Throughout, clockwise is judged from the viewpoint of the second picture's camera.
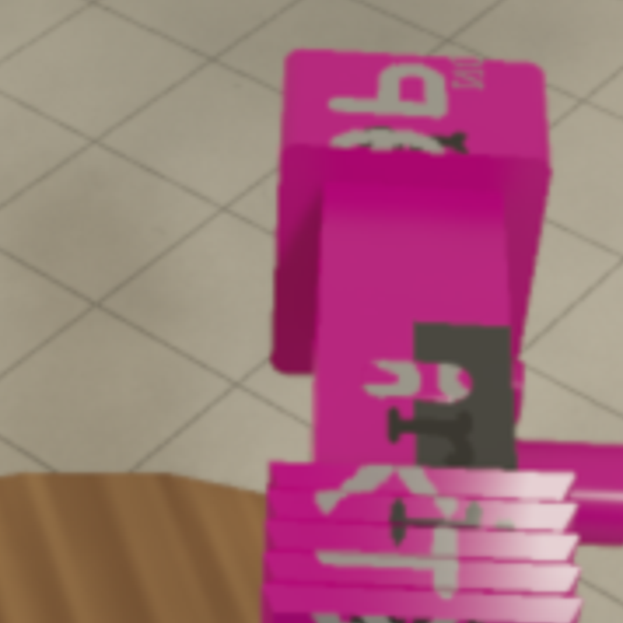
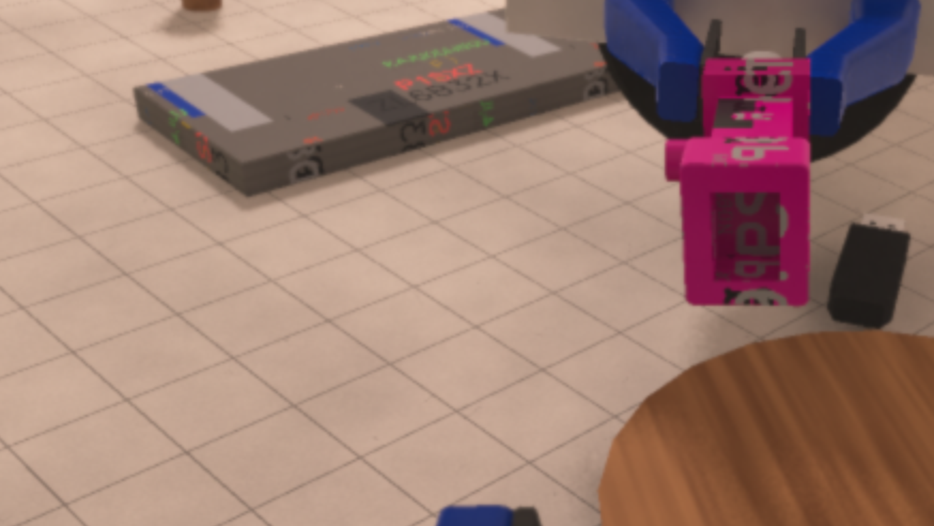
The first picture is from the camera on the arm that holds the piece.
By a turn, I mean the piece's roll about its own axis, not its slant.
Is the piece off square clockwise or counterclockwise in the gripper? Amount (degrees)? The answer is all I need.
Counterclockwise, 6 degrees

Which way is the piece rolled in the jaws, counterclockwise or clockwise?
Counterclockwise
